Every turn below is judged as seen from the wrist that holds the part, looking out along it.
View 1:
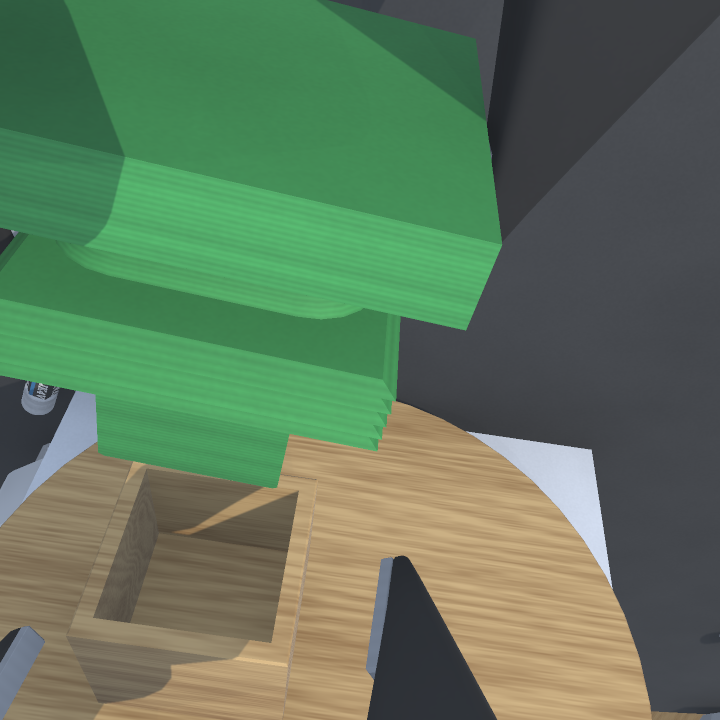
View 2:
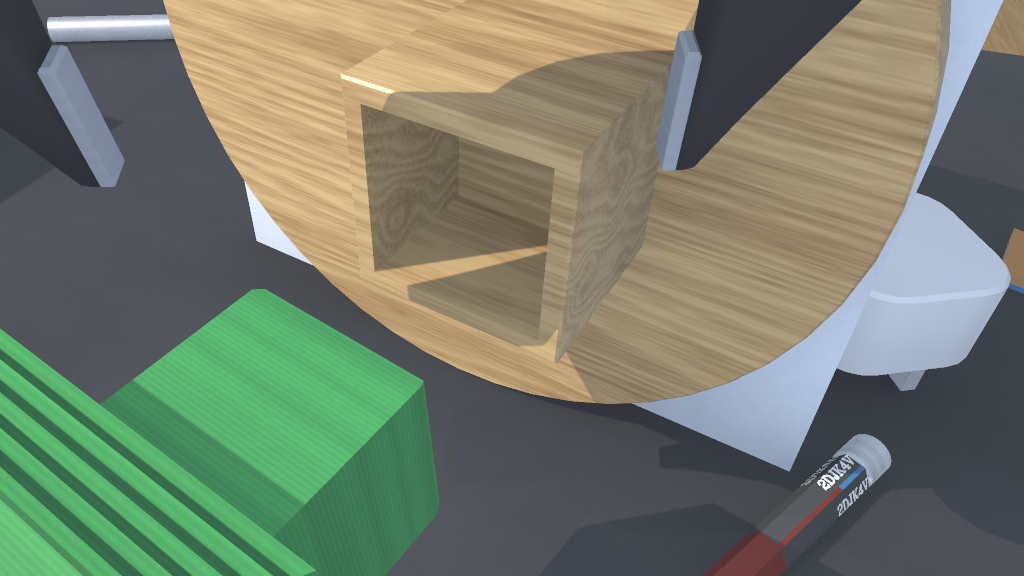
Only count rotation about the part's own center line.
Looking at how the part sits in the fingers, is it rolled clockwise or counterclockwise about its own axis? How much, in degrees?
Clockwise, 7 degrees
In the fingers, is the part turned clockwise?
Yes
